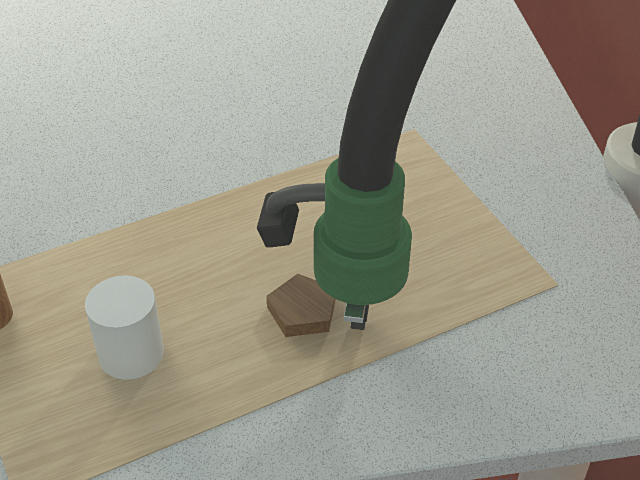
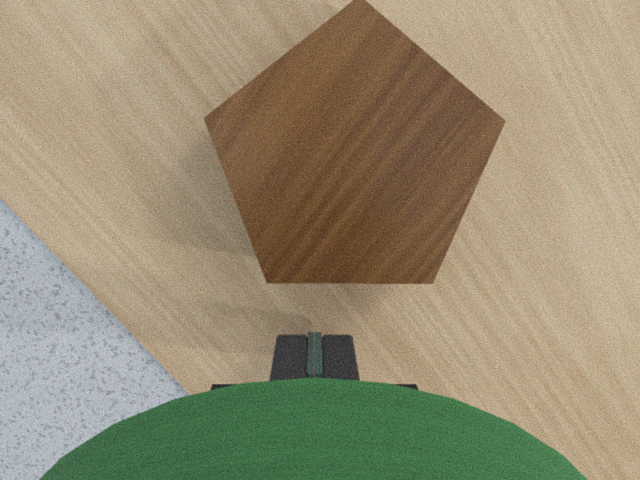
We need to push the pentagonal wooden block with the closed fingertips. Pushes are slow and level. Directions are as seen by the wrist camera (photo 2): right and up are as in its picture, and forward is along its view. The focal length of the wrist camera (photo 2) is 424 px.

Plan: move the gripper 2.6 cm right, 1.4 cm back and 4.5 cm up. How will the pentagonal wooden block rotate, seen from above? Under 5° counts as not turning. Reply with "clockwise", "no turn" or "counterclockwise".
counterclockwise

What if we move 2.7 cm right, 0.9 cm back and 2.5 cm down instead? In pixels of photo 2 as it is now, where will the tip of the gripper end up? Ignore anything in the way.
(423, 461)

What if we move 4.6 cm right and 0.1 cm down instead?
(484, 355)

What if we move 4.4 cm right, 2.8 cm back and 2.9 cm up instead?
(524, 247)
